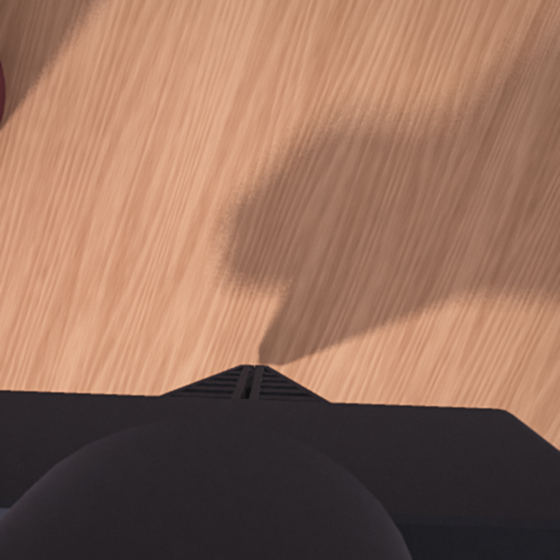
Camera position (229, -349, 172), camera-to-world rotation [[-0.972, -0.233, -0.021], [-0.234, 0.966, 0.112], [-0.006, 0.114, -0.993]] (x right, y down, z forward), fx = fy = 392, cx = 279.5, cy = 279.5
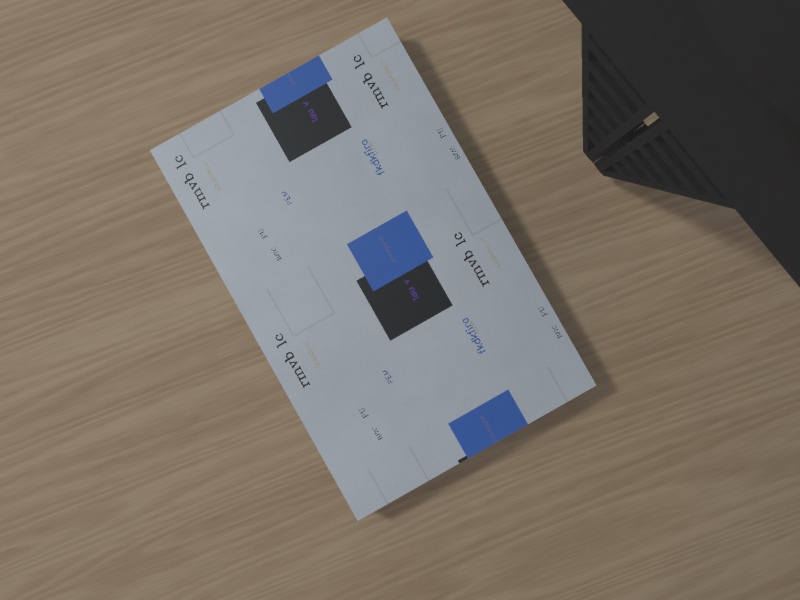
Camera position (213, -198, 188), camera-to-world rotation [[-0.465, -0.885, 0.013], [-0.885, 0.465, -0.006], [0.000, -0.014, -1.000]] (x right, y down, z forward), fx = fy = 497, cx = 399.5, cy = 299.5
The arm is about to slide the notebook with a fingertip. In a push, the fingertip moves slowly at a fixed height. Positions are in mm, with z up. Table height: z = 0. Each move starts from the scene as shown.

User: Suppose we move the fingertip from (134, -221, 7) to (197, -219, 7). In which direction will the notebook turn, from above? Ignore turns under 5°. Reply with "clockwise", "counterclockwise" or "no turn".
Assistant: counterclockwise

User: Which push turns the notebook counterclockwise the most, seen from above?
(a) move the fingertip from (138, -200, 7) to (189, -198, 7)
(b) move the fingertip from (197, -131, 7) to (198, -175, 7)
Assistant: (b)

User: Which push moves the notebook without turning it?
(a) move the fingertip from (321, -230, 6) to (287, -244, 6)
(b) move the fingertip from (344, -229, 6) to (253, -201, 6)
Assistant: (b)

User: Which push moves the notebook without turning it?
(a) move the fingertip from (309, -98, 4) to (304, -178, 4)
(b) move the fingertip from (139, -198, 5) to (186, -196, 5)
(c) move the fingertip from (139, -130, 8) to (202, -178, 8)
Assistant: (b)
